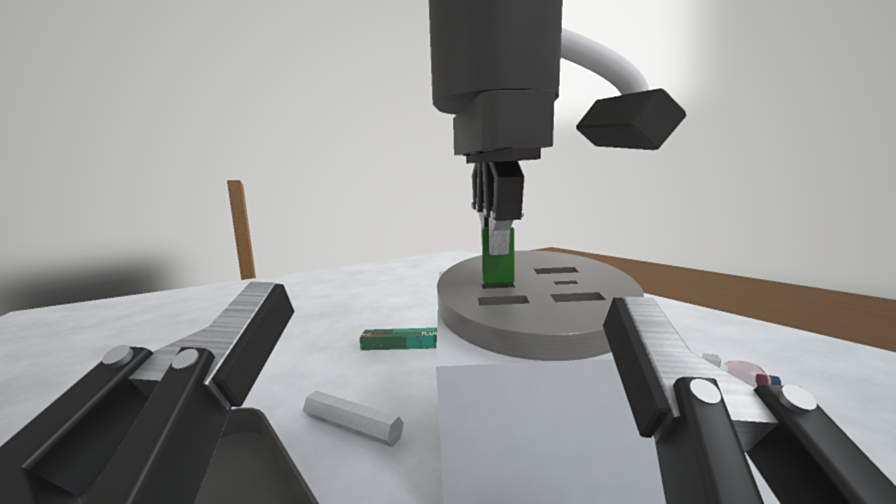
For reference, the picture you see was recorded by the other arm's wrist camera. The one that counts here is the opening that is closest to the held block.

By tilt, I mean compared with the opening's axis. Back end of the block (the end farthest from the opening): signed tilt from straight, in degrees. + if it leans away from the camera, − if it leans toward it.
5°
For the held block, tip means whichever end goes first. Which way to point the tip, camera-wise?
Away from the camera.
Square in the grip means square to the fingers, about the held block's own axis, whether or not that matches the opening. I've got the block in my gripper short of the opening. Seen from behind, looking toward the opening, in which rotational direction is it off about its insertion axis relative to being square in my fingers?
Clockwise
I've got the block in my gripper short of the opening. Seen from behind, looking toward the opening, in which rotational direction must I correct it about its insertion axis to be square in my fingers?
Counter-clockwise
